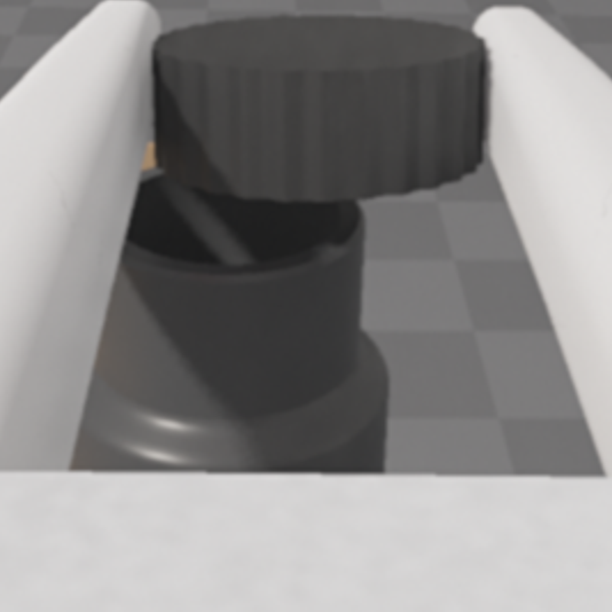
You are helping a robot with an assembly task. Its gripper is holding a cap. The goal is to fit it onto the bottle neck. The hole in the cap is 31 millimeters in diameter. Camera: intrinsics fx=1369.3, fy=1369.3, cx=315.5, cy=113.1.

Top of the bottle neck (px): (226, 210)
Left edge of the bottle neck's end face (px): (92, 208)
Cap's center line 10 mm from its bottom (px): (318, 63)
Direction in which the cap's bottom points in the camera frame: [0.01, 0.98, 0.22]
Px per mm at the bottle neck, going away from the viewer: 4.0
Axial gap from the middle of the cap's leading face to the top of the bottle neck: 7 mm
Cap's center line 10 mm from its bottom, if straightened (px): (321, 67)
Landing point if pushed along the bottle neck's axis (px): (316, 215)
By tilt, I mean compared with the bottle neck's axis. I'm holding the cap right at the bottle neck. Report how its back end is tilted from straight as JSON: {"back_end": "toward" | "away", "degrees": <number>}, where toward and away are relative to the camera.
{"back_end": "away", "degrees": 9.0}
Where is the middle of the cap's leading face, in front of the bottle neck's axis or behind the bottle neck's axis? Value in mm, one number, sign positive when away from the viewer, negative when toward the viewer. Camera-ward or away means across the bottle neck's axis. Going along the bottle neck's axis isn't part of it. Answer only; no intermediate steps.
-1
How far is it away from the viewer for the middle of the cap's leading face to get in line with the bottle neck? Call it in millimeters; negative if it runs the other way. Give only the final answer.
1
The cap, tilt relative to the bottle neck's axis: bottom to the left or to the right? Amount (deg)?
Right, 1.8°
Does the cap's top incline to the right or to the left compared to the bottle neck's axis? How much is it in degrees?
Left, 1.8°
